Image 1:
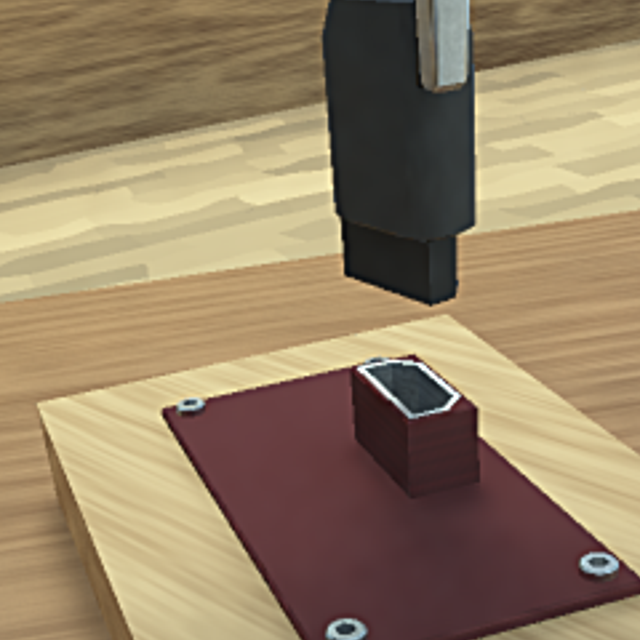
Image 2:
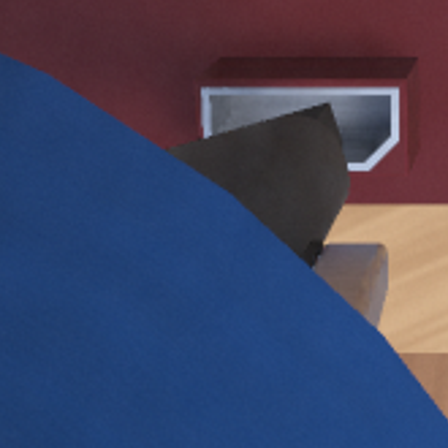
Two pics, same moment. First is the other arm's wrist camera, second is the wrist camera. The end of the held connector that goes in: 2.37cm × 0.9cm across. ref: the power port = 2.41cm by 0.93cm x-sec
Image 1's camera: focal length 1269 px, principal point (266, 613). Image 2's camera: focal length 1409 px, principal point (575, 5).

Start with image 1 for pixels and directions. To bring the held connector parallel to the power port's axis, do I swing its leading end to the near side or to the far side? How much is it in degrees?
0°

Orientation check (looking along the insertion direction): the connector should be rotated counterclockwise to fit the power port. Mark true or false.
False

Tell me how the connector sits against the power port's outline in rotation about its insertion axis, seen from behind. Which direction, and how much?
Counterclockwise, 16 degrees

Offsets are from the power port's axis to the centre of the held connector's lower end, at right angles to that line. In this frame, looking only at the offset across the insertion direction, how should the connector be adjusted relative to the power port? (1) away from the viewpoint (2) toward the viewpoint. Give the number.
1
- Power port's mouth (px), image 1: (411, 385)
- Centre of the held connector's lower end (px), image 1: (406, 284)
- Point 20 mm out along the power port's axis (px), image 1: (406, 278)
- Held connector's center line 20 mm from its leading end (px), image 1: (401, 165)
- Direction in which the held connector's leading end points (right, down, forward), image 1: [0.10, 0.83, 0.54]
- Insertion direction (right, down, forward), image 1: [0.10, 0.83, 0.54]
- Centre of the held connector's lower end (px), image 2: (247, 163)
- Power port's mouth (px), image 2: (301, 129)
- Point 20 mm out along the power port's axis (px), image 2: (269, 172)
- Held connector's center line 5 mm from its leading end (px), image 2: (237, 175)
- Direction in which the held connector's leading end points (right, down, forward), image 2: [0.00, -0.17, 0.99]
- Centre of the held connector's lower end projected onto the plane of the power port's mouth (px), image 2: (281, 121)
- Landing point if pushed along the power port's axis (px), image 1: (411, 391)
